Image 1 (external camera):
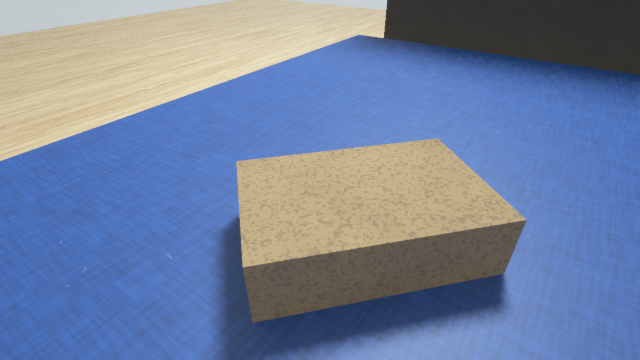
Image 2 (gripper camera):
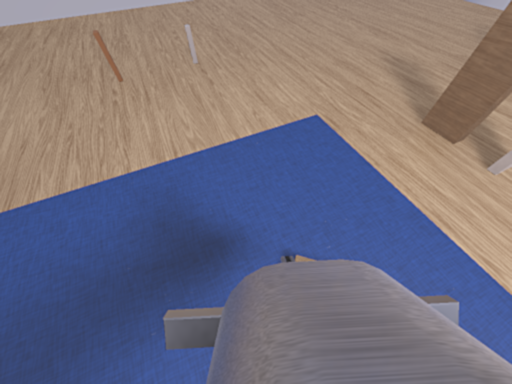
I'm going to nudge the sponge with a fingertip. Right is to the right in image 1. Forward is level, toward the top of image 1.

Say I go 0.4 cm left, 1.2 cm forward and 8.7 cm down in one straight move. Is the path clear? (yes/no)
yes
